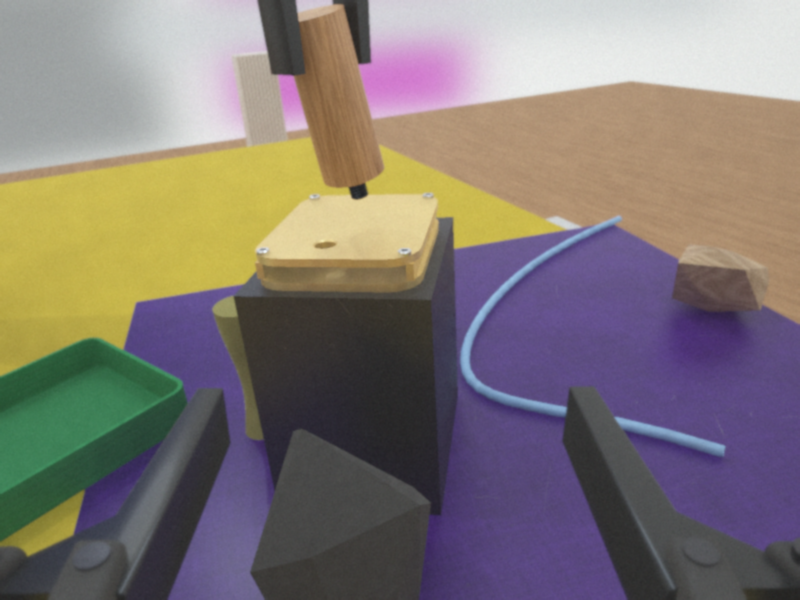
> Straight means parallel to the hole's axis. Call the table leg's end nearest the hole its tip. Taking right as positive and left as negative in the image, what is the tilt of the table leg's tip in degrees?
9°
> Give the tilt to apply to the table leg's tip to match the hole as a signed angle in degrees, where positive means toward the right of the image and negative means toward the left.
-9°
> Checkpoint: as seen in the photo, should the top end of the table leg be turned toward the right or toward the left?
right
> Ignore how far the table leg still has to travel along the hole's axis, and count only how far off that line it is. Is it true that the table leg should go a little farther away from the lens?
No
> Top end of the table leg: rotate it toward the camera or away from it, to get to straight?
Away
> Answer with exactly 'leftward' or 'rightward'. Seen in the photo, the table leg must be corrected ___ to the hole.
leftward
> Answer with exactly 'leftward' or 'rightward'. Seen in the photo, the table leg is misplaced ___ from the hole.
rightward
